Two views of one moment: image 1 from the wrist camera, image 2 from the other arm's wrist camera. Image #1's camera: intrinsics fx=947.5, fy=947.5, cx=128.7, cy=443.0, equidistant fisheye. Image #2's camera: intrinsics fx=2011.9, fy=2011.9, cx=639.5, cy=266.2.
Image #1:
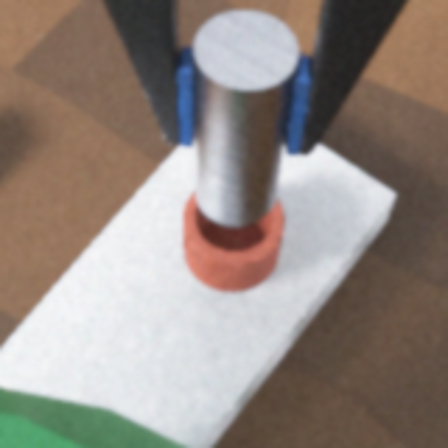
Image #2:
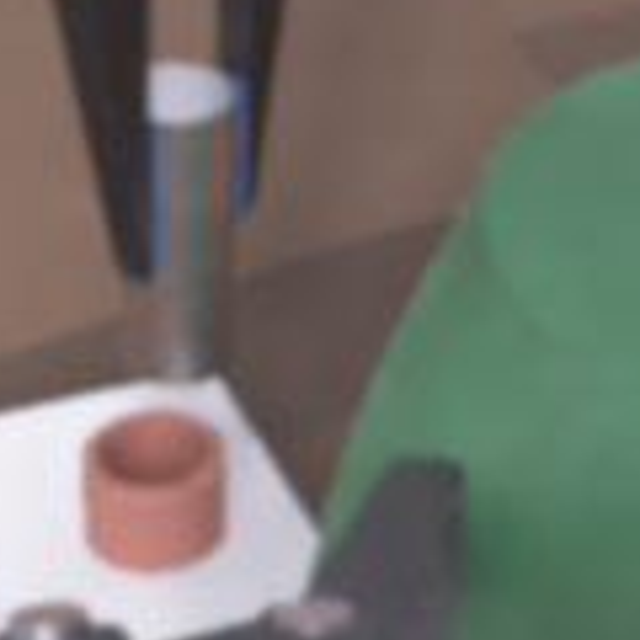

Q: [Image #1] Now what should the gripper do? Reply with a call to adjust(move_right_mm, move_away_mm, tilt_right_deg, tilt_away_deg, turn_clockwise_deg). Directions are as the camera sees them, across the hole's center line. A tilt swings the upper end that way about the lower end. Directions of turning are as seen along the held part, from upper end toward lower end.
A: adjust(-0.2, 4.2, 0, 0, 0)

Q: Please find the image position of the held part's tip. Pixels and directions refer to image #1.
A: [236, 190]

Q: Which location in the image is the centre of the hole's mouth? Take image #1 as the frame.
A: [233, 217]

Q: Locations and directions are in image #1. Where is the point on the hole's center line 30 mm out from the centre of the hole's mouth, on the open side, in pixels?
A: [239, 127]

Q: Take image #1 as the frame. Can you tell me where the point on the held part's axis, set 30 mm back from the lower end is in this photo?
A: [244, 84]

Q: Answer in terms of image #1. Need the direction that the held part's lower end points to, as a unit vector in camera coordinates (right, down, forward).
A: [0.07, 0.26, 0.96]

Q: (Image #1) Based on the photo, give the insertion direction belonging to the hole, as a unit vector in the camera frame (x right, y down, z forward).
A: [0.07, 0.26, 0.96]

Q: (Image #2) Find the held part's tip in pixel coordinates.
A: [178, 355]

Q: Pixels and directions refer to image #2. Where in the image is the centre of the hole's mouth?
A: [153, 451]

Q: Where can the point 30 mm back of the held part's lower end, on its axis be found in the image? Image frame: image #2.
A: [175, 151]

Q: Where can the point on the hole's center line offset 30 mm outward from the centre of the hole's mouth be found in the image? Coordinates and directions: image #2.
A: [149, 262]

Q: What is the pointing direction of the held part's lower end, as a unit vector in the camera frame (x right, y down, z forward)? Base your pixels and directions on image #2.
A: [-0.11, 0.83, 0.54]

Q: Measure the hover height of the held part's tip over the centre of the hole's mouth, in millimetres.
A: 17.4 mm

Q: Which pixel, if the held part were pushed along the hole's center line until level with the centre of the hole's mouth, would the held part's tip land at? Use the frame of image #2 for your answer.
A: [180, 462]

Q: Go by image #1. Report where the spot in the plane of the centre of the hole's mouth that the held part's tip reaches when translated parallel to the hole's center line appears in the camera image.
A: [233, 237]
